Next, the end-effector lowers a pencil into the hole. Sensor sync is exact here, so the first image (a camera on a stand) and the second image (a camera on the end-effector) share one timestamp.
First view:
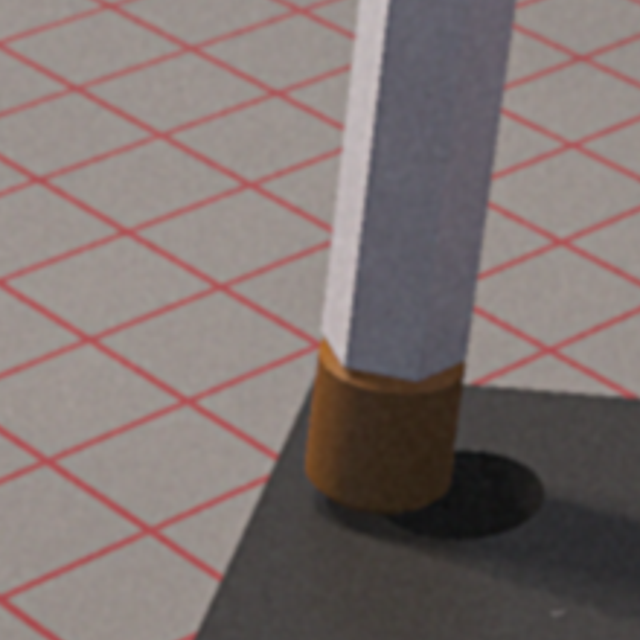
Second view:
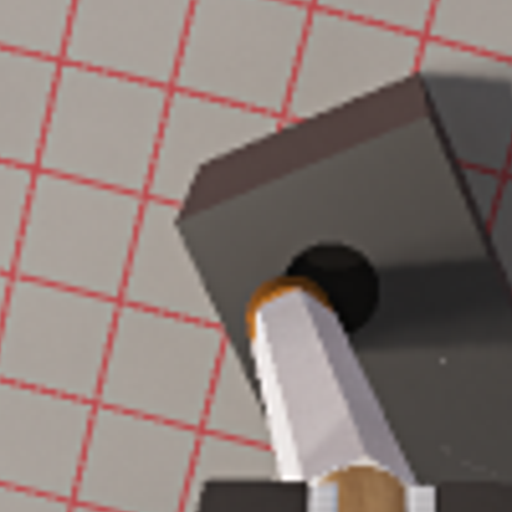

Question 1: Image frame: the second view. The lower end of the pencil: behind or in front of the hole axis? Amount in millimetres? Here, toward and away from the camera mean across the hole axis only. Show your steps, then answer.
The second view: leading end at [288, 315], hole at [330, 290]
The first view: leading end at [376, 483], hole at [460, 494]
Let g be the gap along the axis, d the offset away from the second view's camera, and s the offset to the right in the second view
s ≈ -5.0 mm
In the second view it looks 3.6 mm out along the axis: 0.26 g + 0.97 d + 0.04 s = 3.6
In the first view it looks 0.9 mm out along the axis: 0.84 g - 0.4 d - 0.35 s = 0.9
Solving: g = 0.8 mm, d = 3.7 mm
=> behind, 3.7 mm
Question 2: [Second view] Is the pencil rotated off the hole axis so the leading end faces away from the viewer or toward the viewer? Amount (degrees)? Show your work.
Leading end at [288, 315]
50 mm back along its center line: [317, 398]
If it were straight, that would be at [269, 448]
The difference has a component of 53.0 px toward the viewer
At about 9.32 px/mm, that's 53.0 / 9.32 = 5.7 mm
Its back end leans asin(5.7 / 50) = 7° that way, so its leading end points away from the viewer
=> away, 7°
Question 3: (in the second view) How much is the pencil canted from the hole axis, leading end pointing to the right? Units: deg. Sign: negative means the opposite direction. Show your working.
Leading end at [288, 315]
50 mm back along its center line: [317, 398]
If it were straight, that would be at [269, 448]
The difference has a component of 41.8 px to the right
At about 9.86 px/mm, that's 41.8 / 9.86 = 4.2 mm
Its back end leans asin(4.2 / 50) = 5° that way, so its leading end points to the left
=> -5
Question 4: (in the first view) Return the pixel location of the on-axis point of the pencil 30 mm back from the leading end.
[423, 114]
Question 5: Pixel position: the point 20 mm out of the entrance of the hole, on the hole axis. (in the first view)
[455, 255]
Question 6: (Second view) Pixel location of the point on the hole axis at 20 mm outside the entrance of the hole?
[327, 334]
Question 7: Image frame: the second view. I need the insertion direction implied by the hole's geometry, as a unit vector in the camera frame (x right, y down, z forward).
[0.03, -0.39, 0.92]
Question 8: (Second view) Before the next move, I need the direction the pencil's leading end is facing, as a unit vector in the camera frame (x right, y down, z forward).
[-0.07, -0.29, 0.96]
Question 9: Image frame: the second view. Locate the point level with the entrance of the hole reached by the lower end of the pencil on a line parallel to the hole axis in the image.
[288, 314]
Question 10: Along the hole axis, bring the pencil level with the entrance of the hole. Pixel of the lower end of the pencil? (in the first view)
[376, 492]
